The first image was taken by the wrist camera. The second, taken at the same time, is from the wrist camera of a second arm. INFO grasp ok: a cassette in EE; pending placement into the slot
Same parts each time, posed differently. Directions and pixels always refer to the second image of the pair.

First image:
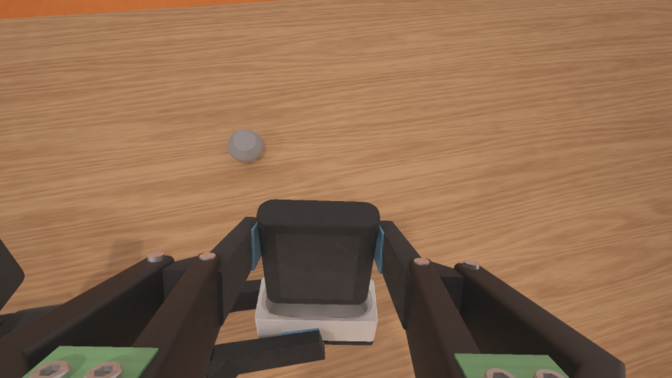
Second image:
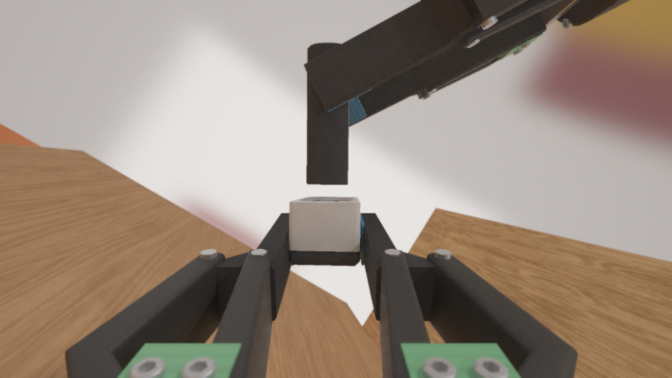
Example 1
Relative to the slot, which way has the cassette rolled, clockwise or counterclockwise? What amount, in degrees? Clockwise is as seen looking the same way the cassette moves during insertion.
0°

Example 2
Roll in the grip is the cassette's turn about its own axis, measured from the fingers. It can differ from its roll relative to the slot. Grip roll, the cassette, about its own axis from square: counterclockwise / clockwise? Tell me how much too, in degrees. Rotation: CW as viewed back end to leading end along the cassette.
0°

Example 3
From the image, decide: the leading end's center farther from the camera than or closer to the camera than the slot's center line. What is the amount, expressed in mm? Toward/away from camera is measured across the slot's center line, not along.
0 mm

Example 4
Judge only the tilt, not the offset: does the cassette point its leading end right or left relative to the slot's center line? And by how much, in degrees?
0°

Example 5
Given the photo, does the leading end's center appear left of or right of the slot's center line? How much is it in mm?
0 mm

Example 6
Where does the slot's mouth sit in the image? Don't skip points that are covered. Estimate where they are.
[329, 198]

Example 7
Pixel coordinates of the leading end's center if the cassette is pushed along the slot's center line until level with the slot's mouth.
[329, 198]

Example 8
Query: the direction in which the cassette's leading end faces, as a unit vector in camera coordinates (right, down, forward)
[-0.01, 1.00, 0.03]

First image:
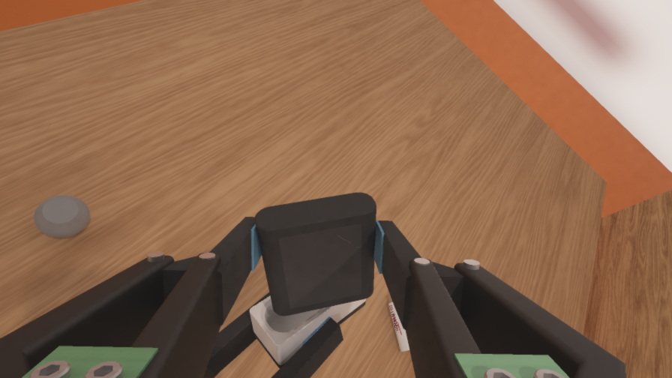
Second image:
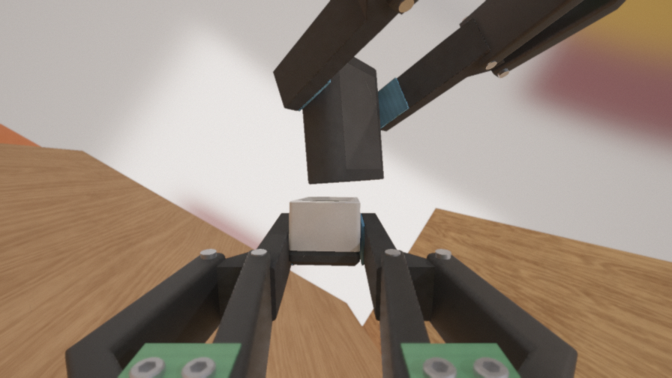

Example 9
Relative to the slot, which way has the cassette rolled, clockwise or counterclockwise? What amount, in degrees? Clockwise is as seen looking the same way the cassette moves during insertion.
Clockwise, 28°

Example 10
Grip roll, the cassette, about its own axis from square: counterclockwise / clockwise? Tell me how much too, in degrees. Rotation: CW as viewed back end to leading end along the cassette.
Counterclockwise, 13°

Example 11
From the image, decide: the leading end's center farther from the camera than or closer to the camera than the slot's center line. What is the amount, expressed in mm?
0 mm

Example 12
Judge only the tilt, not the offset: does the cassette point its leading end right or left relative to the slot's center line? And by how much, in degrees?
Right, 5°

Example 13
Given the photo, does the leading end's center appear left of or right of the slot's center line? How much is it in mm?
Right, 9 mm

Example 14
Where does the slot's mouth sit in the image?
[329, 198]

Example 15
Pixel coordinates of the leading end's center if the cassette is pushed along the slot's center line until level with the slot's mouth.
[349, 198]

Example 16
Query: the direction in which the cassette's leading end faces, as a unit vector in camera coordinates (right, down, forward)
[0.08, 1.00, 0.03]

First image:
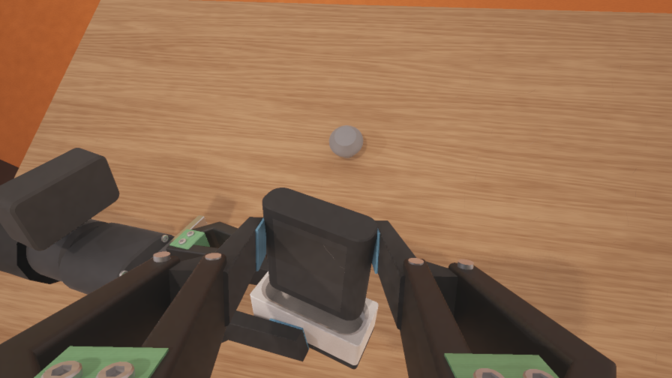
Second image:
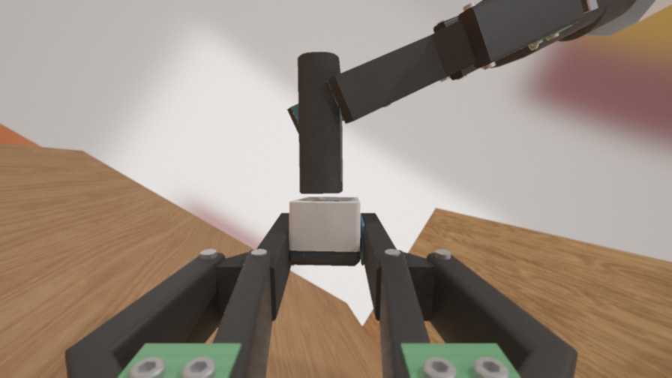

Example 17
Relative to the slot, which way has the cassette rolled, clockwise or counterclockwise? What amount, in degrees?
0°

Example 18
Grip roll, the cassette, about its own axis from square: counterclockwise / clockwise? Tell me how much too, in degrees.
Clockwise, 26°

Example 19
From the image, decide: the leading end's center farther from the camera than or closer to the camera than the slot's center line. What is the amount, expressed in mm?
0 mm

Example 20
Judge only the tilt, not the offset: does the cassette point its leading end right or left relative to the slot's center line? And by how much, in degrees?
Right, 1°

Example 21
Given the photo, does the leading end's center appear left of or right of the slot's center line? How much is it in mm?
Left, 3 mm

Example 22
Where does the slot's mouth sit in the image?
[329, 198]

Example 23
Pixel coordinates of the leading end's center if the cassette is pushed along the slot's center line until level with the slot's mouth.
[323, 198]

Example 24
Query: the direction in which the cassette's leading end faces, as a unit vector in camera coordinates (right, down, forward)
[0.01, 1.00, 0.03]

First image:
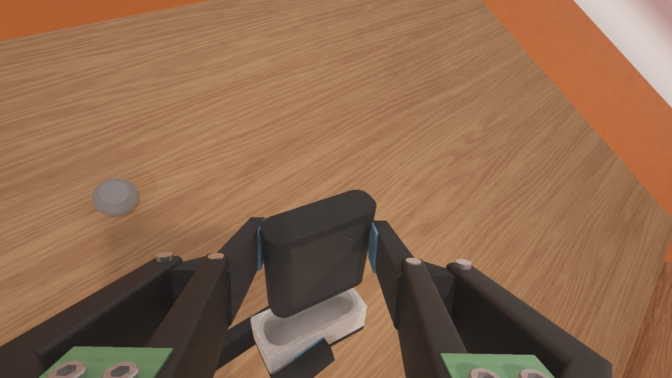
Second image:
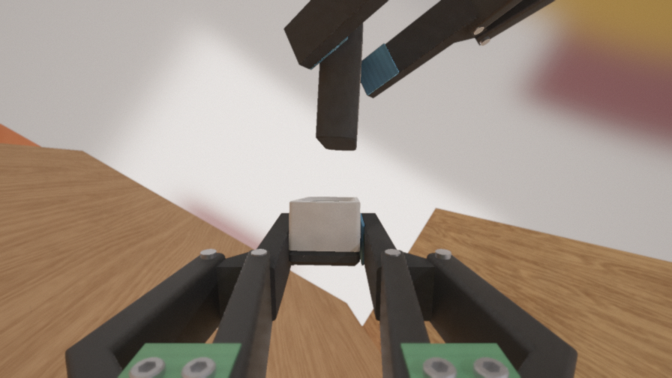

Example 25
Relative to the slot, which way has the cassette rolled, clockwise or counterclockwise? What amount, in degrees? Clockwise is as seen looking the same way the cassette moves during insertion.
Clockwise, 1°

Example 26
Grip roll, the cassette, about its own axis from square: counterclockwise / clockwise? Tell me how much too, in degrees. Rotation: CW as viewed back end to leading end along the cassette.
Counterclockwise, 29°

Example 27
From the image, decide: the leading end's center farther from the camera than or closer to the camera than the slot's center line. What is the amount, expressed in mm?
Farther, 2 mm

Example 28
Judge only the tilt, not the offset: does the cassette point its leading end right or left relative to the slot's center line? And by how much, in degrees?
Left, 3°

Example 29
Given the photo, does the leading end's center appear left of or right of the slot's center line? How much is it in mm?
Right, 4 mm

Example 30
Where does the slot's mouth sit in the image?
[329, 198]

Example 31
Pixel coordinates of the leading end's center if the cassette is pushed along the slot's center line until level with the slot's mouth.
[337, 198]

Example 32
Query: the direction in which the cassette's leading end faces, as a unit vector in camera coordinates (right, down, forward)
[-0.06, 1.00, 0.03]

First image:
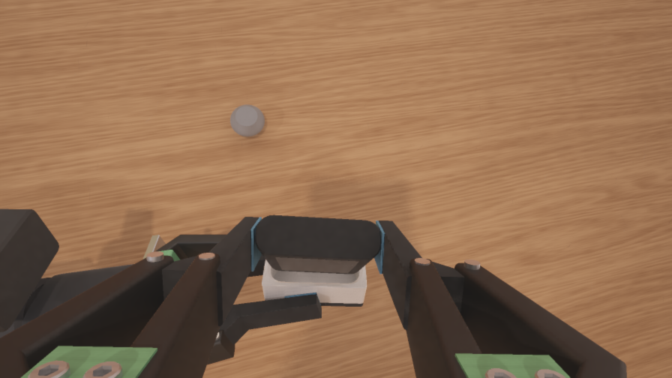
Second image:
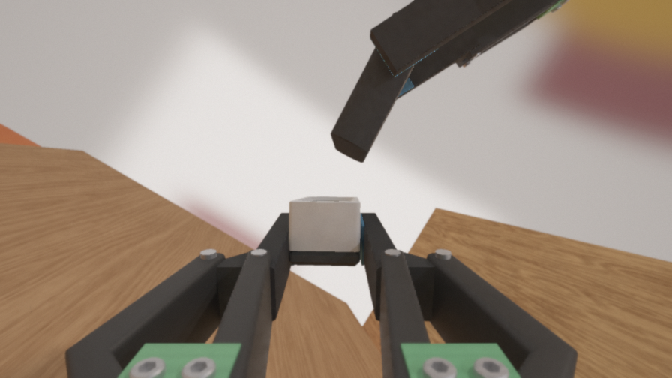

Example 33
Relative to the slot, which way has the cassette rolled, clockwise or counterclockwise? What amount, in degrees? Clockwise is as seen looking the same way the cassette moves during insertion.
0°

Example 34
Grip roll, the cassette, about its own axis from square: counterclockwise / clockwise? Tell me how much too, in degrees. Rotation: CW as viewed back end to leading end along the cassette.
Clockwise, 1°

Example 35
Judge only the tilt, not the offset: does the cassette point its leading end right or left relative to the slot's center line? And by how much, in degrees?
Left, 27°

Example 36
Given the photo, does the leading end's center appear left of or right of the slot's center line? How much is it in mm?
Right, 8 mm

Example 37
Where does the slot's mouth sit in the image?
[329, 198]

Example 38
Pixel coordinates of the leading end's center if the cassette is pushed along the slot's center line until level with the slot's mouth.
[347, 198]

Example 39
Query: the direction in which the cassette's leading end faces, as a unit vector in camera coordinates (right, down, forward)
[-0.46, 0.89, 0.02]

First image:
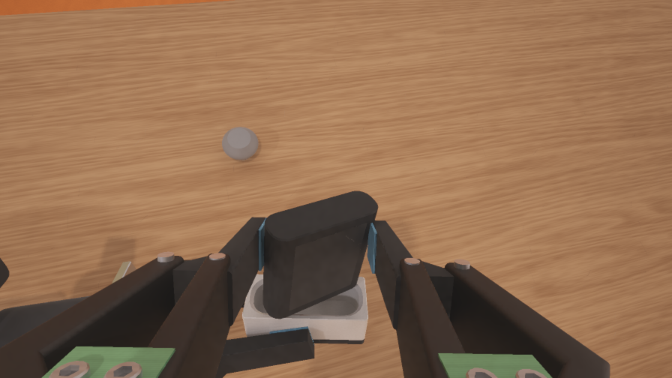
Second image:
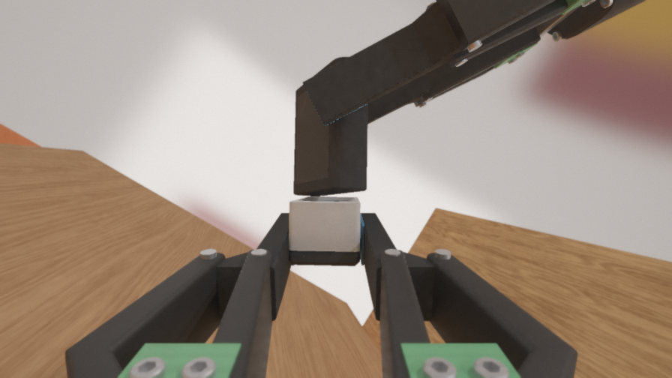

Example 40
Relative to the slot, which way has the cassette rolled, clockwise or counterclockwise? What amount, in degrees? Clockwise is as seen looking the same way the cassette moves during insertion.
Counterclockwise, 31°

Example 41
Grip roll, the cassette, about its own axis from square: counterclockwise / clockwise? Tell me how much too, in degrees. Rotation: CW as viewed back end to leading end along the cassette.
Counterclockwise, 31°

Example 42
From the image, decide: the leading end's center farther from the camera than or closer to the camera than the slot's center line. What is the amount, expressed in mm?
Farther, 3 mm

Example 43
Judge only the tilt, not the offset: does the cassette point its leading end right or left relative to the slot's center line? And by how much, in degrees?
0°

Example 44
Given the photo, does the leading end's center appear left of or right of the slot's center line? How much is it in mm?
Left, 1 mm

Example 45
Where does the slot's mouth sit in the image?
[329, 198]

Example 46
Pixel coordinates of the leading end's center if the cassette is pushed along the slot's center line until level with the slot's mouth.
[326, 198]

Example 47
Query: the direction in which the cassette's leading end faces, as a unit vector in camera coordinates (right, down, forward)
[-0.02, 1.00, -0.07]
